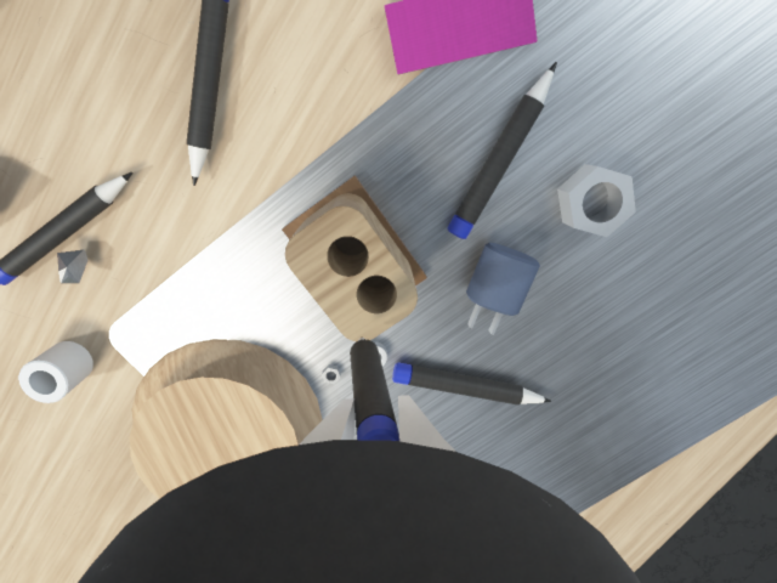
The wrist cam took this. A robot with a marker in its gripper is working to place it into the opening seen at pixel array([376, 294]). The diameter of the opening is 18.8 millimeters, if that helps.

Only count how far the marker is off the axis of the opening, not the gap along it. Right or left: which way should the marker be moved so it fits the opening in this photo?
right
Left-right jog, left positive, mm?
-6.3 mm
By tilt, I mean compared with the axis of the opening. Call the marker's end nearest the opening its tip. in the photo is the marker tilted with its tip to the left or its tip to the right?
left
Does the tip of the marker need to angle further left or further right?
Further right
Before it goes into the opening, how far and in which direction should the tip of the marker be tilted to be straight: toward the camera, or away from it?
5.5° toward the camera
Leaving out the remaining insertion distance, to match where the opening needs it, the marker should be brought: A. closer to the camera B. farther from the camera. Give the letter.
A
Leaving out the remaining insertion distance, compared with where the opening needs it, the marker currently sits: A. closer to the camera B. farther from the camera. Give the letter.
B
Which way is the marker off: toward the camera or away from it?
Away from the camera, 17.0 mm.
